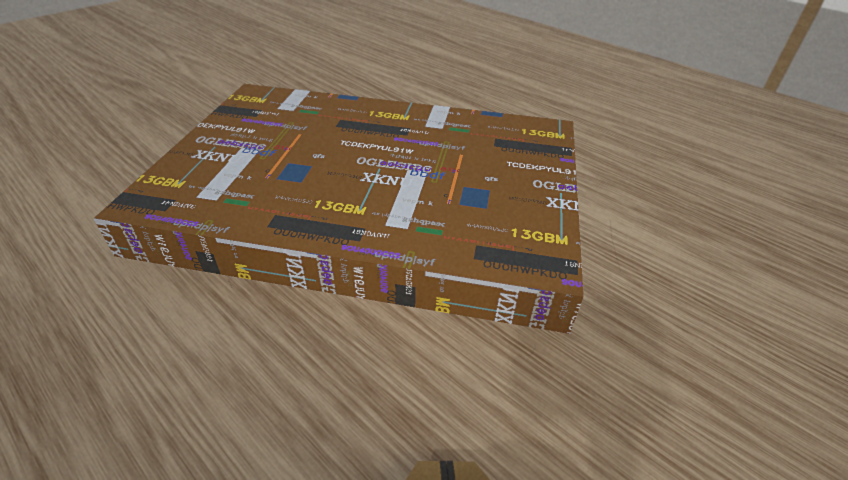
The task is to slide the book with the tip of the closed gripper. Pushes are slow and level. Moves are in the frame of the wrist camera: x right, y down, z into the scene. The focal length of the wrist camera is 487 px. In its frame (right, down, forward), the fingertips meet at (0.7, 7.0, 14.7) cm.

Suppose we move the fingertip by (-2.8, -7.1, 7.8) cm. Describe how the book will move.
It slides along with almost no turn.
